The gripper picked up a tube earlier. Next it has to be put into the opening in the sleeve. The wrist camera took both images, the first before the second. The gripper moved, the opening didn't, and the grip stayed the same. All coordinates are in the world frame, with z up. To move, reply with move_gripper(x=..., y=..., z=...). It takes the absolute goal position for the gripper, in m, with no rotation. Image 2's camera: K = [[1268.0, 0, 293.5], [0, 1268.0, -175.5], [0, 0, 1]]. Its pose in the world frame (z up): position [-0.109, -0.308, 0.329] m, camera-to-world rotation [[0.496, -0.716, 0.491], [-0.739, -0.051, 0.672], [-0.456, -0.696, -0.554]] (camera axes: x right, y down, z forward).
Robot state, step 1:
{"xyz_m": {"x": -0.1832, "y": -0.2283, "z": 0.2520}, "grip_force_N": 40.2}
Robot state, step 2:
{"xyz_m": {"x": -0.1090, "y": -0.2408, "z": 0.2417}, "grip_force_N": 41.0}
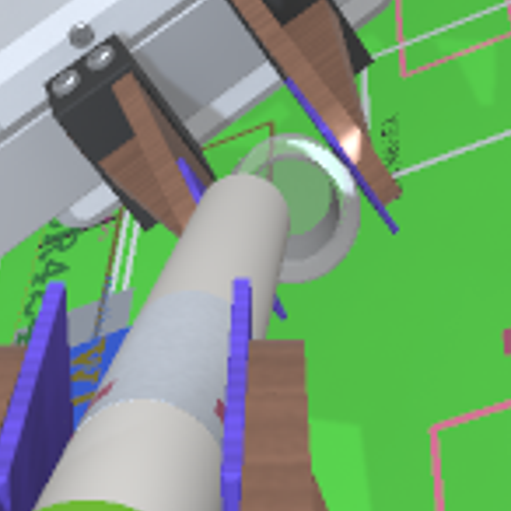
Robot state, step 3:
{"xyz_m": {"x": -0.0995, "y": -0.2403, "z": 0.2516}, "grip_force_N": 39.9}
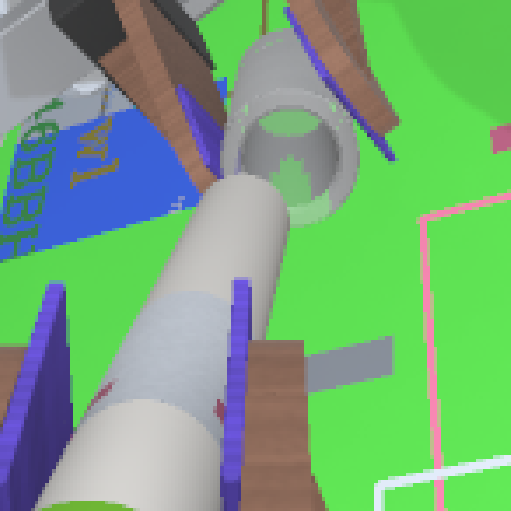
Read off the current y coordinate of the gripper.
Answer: -0.2403
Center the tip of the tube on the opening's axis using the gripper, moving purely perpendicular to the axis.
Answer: move_gripper(x=-0.0974, y=-0.2446, z=0.2481)
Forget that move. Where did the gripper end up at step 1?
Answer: {"x": -0.1832, "y": -0.2283, "z": 0.2520}
